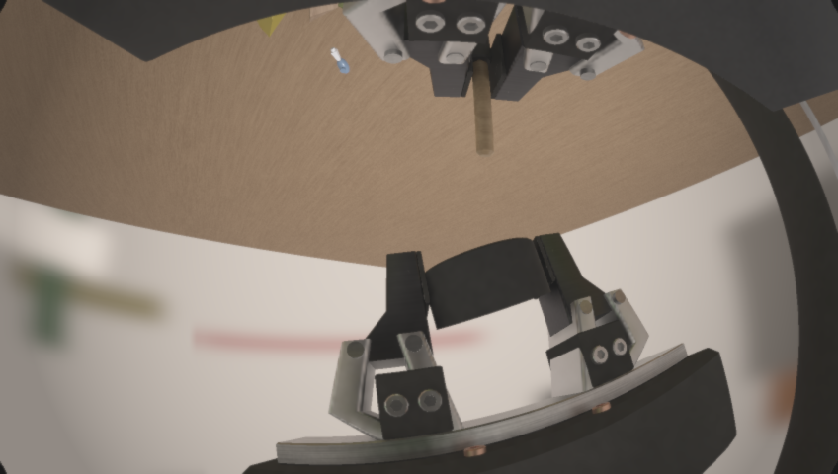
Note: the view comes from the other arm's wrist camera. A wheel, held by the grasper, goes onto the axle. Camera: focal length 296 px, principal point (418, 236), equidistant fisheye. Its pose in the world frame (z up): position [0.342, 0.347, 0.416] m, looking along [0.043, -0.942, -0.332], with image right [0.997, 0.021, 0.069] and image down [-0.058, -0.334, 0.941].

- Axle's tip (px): (485, 155)
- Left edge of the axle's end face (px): (480, 155)
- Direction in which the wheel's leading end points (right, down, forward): [-0.27, -0.91, 0.31]
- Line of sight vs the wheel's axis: 79.6°
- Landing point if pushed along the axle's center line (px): (476, 165)

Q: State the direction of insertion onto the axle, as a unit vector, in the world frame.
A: [0.06, 0.33, -0.94]

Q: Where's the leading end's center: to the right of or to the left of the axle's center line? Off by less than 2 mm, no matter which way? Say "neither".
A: Left

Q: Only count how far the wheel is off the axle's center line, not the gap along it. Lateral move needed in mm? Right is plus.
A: 2.9 mm

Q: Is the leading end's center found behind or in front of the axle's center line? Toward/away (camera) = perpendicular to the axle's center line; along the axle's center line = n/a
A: Behind

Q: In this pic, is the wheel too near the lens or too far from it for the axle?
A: Too far

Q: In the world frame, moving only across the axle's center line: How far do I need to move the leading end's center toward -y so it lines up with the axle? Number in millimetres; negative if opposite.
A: -11.1

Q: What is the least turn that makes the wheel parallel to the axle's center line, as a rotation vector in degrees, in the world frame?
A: [19, -15, -4]

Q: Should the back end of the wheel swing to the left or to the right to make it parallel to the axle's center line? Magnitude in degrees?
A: 19.1° left

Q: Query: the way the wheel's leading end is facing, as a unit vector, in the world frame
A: [-0.20, 0.01, -0.98]

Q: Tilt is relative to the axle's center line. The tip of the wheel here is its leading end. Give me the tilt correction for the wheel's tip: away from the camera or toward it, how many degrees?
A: Toward the camera, 14.8°

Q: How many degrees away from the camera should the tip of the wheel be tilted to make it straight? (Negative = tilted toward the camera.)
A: -14.8°
